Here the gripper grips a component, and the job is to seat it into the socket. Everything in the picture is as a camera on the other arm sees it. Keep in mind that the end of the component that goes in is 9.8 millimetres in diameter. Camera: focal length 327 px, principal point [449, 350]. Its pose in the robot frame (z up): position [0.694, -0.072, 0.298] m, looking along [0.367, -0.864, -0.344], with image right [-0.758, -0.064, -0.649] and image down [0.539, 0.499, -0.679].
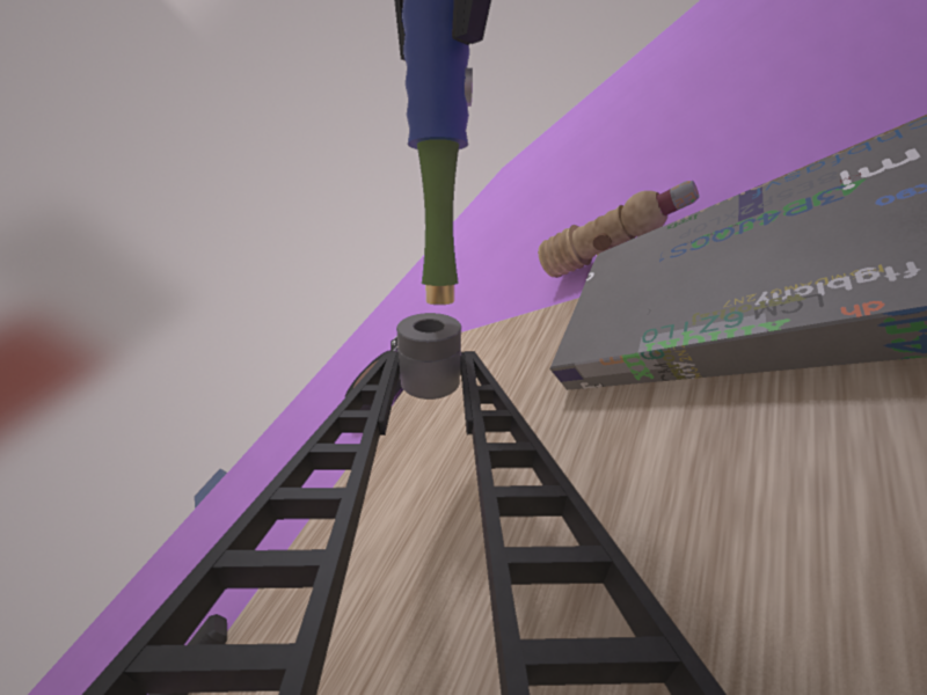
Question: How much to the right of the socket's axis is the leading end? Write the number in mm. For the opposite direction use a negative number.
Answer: +3.9

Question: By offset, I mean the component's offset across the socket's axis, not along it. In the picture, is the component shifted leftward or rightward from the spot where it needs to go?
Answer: It's shifted rightward.

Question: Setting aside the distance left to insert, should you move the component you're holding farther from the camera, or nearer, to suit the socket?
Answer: Nearer

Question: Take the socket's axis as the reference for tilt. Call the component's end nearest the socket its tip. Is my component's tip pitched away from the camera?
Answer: No.

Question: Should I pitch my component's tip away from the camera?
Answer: Yes.

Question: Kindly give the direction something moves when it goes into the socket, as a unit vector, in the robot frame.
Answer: [0.65, 0.00, -0.76]

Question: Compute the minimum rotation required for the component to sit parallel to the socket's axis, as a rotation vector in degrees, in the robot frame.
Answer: [-8, -1, -7]
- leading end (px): [440, 302]
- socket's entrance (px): [429, 325]
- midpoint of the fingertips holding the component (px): [437, 51]
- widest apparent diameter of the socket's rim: 31 px
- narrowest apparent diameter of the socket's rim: 13 px
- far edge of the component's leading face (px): [440, 299]
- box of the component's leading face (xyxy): [426, 299, 453, 305]
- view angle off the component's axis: 78°
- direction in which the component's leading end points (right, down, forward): [0.00, 0.94, 0.34]
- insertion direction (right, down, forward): [-0.01, 0.87, 0.50]
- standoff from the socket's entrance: 7.7 mm
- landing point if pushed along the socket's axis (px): [440, 322]
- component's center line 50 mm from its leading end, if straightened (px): [438, 123]
